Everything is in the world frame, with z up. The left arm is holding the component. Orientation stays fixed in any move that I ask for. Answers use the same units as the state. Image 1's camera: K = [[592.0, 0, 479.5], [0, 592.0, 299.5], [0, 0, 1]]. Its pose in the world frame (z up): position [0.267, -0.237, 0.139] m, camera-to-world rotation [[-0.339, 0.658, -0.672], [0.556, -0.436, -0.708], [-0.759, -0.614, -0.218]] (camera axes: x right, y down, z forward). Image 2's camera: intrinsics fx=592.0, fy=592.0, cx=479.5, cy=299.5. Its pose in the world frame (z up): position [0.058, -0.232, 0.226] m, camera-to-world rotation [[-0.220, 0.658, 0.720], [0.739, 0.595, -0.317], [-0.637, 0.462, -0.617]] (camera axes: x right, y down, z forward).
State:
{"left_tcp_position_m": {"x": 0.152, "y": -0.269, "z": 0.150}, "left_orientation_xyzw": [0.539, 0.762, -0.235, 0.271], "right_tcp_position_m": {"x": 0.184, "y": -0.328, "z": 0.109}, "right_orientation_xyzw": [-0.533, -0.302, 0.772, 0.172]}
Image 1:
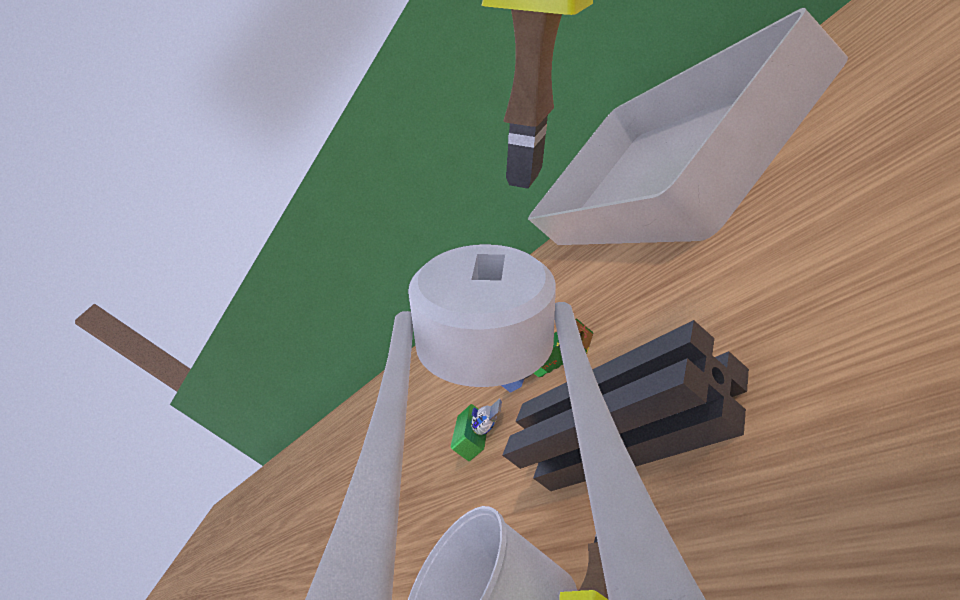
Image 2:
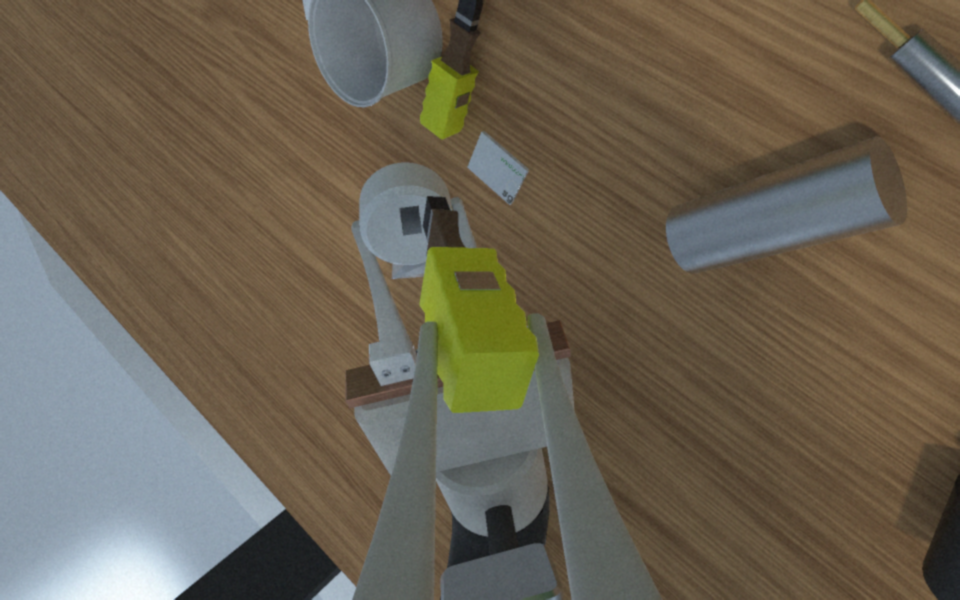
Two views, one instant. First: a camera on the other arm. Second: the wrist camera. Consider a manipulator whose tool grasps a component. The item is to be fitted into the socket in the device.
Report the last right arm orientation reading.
[-0.533, -0.302, 0.772, 0.172]
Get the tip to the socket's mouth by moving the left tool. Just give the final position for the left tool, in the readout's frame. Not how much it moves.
{"x": 0.167, "y": -0.280, "z": 0.145}
